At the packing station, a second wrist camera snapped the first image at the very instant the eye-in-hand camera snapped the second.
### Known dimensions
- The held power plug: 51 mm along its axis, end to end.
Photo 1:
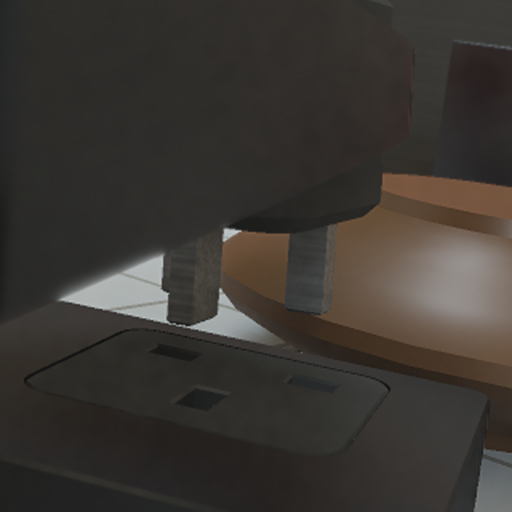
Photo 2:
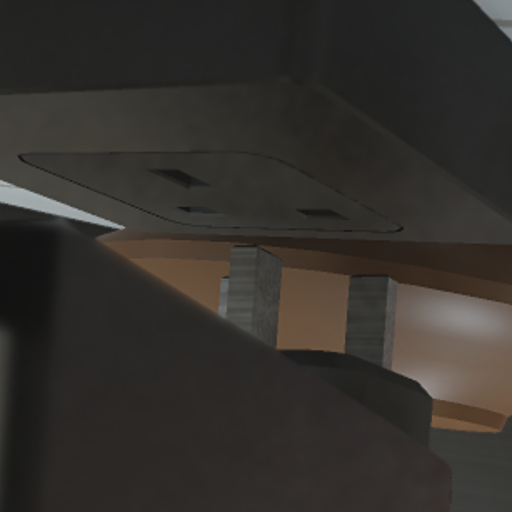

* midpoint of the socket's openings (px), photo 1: [219, 383]
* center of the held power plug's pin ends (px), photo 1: [216, 312]
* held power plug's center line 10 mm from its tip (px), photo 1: [221, 246]
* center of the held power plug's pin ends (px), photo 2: [281, 263]
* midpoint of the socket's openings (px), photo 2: [216, 195]
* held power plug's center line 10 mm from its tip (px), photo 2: [276, 330]
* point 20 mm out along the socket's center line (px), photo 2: [196, 335]
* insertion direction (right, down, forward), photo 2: [0.14, -0.99, -0.01]
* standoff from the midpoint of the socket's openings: 7.2 mm
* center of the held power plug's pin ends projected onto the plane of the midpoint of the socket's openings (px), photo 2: [288, 214]
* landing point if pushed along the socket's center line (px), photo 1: [209, 358]
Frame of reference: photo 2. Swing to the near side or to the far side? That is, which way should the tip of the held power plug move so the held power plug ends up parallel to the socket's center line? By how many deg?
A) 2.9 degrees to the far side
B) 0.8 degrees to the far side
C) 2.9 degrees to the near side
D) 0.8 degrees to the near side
C
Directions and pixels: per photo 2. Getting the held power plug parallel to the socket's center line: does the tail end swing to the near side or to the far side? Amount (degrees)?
2.9 degrees to the far side
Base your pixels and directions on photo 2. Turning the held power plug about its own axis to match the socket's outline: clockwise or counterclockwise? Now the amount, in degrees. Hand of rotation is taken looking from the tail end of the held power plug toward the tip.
7.8 degrees counterclockwise
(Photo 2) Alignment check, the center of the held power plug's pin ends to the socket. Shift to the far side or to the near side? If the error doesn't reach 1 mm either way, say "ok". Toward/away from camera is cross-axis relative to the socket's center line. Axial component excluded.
near side
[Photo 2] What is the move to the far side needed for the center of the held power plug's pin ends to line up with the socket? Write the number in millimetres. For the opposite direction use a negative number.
-4.8
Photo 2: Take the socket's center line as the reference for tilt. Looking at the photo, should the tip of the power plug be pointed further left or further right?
It should be pointed further right.
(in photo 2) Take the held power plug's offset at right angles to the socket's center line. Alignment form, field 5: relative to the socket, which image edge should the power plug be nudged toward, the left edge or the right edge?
Left edge
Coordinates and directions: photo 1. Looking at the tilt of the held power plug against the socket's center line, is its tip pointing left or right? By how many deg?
4.5 degrees right
